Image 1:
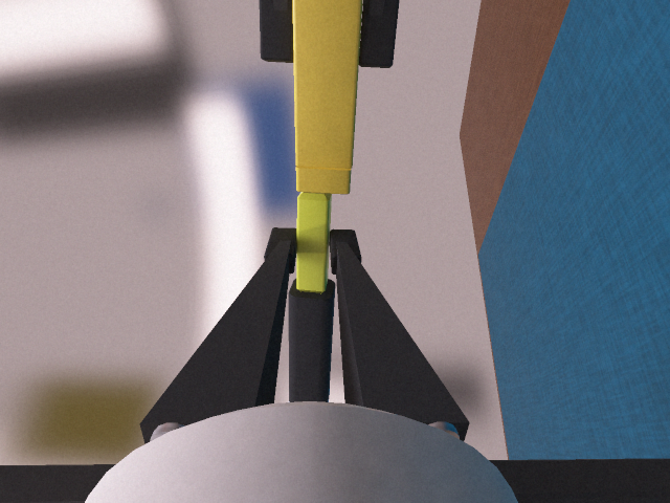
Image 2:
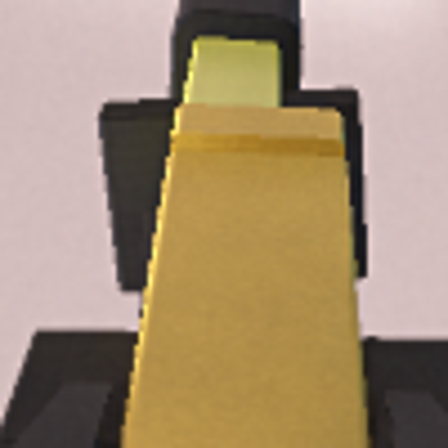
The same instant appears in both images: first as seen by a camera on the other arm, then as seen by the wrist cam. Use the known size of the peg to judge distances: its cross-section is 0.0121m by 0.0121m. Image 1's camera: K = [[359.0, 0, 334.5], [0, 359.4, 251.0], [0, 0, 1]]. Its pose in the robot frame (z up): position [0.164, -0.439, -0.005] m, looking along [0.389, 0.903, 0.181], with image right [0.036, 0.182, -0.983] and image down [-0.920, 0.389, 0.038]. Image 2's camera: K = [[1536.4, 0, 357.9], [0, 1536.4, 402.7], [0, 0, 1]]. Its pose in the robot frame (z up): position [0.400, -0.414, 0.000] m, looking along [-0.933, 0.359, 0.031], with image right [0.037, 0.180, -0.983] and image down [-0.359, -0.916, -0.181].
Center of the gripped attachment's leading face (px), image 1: (324, 184)
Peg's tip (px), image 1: (315, 190)
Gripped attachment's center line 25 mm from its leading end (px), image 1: (326, 114)
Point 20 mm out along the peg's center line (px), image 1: (316, 135)
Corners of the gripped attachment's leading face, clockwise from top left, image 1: (303, 174), (350, 176), (349, 194), (295, 191)
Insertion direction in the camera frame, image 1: [-0.05, 0.91, 0.42]
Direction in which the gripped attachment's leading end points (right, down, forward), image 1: [-0.04, 0.86, 0.51]
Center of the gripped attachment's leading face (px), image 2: (258, 182)
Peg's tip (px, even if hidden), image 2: (227, 171)
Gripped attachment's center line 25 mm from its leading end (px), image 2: (254, 282)
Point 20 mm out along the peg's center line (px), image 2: (223, 229)
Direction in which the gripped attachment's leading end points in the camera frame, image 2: [-0.04, -0.54, 0.84]
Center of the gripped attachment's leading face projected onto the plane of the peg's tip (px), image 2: (258, 174)
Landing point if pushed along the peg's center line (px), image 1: (324, 191)

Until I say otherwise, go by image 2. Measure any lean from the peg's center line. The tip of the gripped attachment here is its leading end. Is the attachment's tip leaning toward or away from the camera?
It's leaning toward the camera.

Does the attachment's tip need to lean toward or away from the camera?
It needs to lean away from the camera.

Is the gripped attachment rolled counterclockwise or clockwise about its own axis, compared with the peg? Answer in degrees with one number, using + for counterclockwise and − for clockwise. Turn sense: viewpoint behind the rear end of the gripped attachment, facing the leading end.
+2

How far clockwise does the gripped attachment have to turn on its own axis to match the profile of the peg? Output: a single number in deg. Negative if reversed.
+2

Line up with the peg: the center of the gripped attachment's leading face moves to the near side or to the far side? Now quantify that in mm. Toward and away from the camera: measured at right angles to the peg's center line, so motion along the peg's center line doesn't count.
0 mm
